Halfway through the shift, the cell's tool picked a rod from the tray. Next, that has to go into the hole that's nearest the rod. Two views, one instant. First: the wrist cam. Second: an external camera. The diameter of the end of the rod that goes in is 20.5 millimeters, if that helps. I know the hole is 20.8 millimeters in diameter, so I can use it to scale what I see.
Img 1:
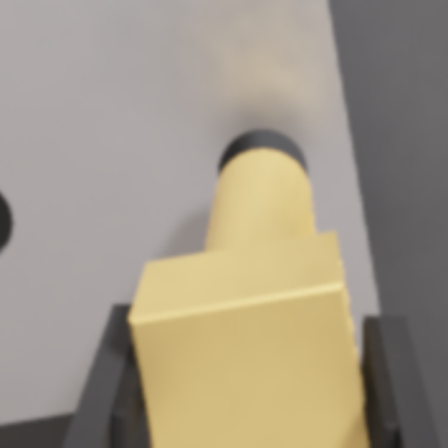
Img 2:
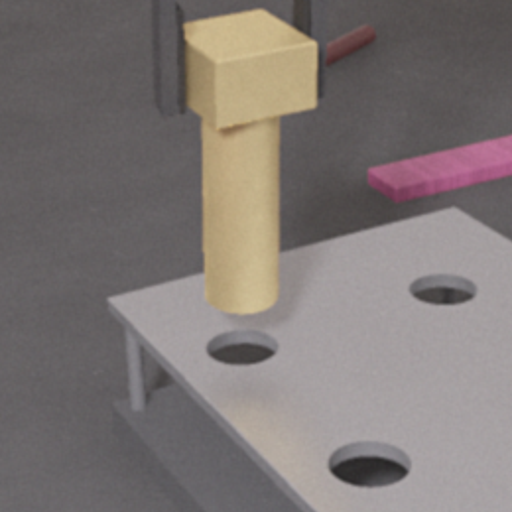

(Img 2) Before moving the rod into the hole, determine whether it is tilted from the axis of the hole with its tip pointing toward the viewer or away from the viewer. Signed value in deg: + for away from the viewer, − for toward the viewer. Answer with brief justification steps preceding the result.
Tip at [241, 295]
50 mm back along its center line: [240, 131]
If it were straight, that would be at [234, 128]
The difference has a component of 2.9 px toward the viewer
At about 1.36 px/mm, that's 2.9 / 1.36 = 2.1 mm
Its tail end leans asin(2.1 / 50) = 2° that way, so its tip points away from the viewer
So: 2

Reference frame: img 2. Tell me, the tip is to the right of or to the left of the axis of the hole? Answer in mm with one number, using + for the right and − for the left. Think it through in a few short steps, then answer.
Tip at [241, 295], hole at [242, 347]
Gap along the axis ≈ 17.5 mm
Pushed straight in, it lands at [243, 349]
Its miss has a component of 1.6 px to the right
Scale that way ≈ 3.51 px/mm
Offset = 1.6 / 3.51 = 0.5 mm
So: 0.5

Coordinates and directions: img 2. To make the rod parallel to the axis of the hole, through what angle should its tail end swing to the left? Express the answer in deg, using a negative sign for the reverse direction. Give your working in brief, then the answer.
Tip at [241, 295]
50 mm back along its center line: [240, 131]
If it were straight, that would be at [234, 128]
The difference has a component of 6.0 px to the right
At about 3.74 px/mm, that's 6.0 / 3.74 = 1.6 mm
Its tail end leans asin(1.6 / 50) = 2° that way, so its tip points to the left
So: 2

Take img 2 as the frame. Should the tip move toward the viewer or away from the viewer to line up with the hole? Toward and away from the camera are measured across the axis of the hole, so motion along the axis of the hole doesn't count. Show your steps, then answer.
Img 2: tip at [241, 295], hole at [242, 347]
Img 1: tip at [263, 198], hole at [262, 173]
Let g be the gap along the axis, d the offset away from img 2's camera, and s the offset to the right in img 2
s ≈ 0.5 mm
In img 2 it looks 14.5 mm out along the axis: 0.87 g + 0.49 d = 14.5
In img 1 it looks 4.9 mm out along the axis: 0.37 g + 0.89 d - 0.28 s = 4.9
Solving: g = 17.6 mm, d = -1.7 mm
So: away
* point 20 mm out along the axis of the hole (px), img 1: [263, 210]
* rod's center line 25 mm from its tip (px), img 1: [261, 246]
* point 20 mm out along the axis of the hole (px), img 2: [239, 284]
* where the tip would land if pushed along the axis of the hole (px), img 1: [262, 166]
